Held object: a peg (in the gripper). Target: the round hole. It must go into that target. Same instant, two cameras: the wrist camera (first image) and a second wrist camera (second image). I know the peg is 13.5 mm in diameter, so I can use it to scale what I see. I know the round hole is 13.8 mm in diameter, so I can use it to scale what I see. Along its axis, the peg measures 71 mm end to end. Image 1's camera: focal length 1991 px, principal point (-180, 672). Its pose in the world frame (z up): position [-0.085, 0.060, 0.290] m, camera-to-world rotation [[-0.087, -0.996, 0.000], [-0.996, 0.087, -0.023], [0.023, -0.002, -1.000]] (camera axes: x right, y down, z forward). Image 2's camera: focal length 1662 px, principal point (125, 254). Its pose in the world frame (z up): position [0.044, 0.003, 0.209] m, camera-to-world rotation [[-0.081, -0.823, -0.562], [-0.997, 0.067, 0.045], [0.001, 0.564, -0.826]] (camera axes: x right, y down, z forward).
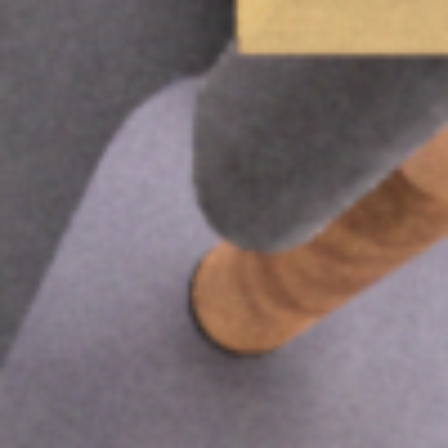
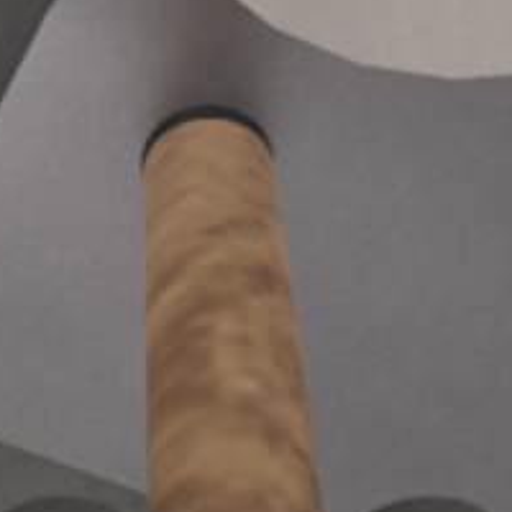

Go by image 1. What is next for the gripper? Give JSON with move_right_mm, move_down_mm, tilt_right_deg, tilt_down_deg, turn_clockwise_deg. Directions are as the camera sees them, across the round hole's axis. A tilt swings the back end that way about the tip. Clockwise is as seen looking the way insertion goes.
{"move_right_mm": 0.0, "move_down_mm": 0.0, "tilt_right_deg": 0, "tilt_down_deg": 0, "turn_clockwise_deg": 0}
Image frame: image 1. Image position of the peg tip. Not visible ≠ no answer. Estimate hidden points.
(252, 293)
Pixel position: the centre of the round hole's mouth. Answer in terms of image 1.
(246, 297)
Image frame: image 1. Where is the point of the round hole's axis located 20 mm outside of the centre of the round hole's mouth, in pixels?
(291, 261)
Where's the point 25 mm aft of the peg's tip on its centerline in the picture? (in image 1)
(311, 245)
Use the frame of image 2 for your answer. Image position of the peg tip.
(208, 176)
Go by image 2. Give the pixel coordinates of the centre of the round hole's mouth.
(207, 162)
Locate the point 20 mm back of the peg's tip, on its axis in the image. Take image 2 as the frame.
(217, 289)
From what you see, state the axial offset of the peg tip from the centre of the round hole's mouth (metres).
0.0027
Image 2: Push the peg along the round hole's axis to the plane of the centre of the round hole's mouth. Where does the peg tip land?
(207, 163)
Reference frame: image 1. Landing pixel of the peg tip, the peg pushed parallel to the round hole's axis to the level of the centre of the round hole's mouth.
(247, 297)
